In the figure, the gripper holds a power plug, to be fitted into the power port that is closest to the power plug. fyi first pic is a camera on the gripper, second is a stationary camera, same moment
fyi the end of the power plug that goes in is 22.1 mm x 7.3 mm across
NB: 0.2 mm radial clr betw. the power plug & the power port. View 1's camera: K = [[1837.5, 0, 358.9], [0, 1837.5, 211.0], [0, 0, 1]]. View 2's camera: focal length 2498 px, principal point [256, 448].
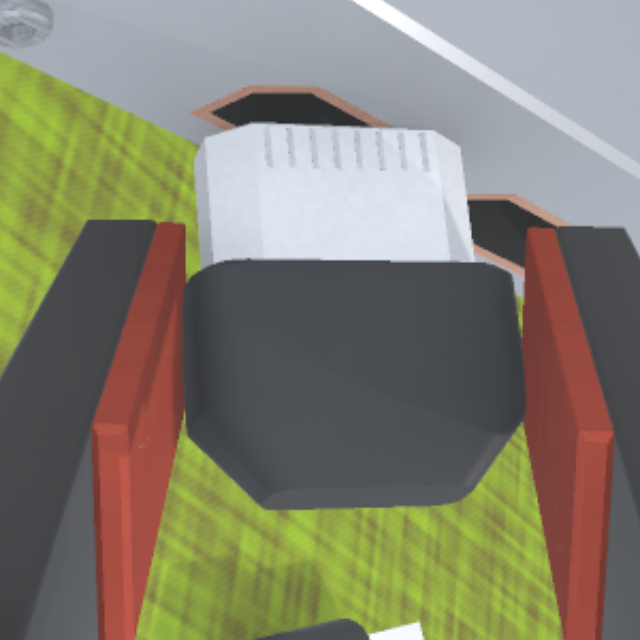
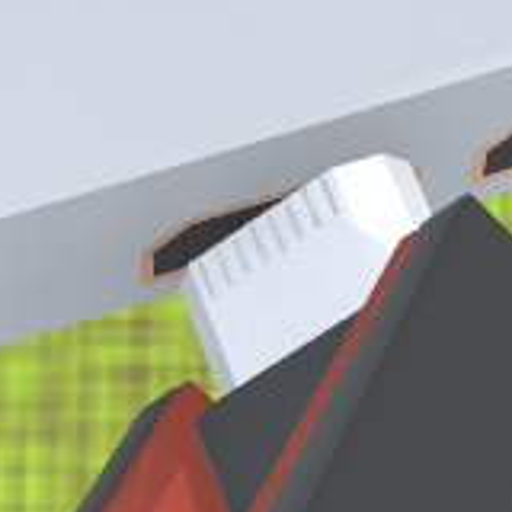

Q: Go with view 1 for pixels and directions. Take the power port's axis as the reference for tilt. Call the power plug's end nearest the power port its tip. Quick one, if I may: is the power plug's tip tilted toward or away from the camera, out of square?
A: Toward
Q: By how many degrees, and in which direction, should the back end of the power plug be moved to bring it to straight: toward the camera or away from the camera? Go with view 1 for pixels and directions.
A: 2.4°, toward the camera
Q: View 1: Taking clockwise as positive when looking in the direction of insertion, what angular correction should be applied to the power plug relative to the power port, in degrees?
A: 37.3°
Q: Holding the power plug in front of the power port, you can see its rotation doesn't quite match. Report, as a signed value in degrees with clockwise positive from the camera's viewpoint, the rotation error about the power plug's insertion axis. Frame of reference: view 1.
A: -37.3 degrees
